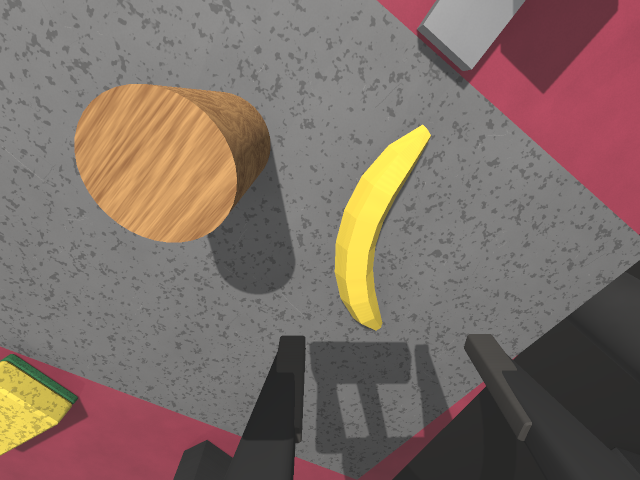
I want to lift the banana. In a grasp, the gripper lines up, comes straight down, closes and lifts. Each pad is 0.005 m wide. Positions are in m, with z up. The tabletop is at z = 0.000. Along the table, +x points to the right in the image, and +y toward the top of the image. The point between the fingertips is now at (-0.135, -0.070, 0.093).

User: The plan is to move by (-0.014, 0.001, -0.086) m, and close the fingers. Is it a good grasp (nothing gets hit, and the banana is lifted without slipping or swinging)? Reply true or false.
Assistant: true

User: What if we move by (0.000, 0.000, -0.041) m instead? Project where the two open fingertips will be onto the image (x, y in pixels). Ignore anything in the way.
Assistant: (308, 284) and (429, 284)

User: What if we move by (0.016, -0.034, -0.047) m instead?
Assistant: (335, 327) and (442, 326)

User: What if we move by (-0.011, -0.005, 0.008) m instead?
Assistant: (275, 366) and (442, 365)
